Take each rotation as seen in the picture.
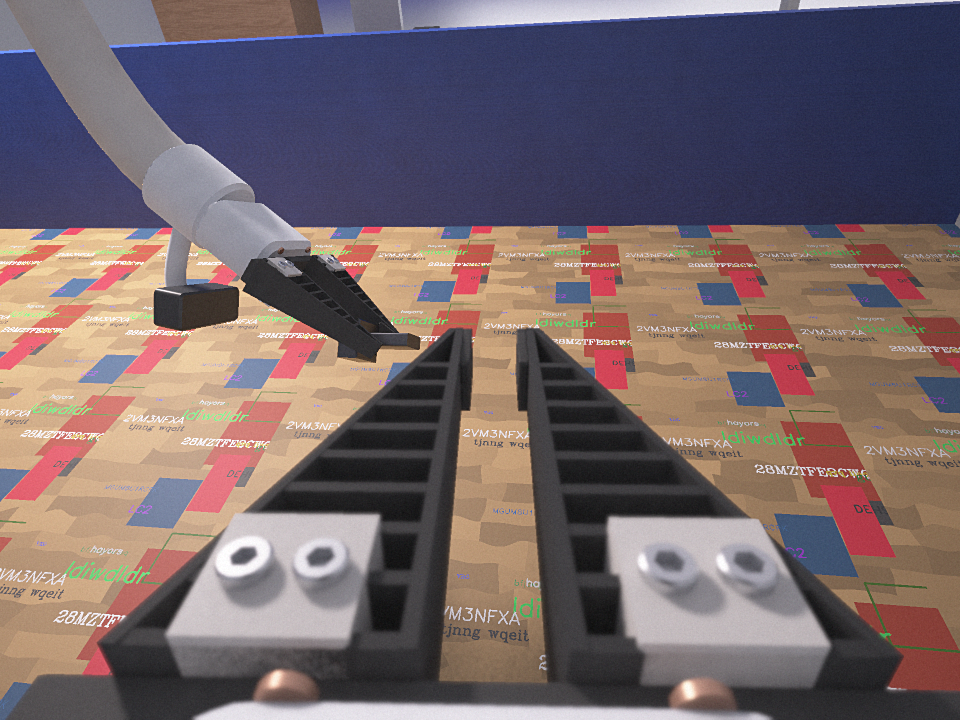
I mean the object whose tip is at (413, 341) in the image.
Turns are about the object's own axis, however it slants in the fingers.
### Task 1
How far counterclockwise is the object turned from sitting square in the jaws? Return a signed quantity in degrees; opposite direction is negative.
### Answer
-19.1
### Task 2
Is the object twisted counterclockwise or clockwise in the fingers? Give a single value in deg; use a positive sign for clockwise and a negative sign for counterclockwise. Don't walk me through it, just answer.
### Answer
19.1
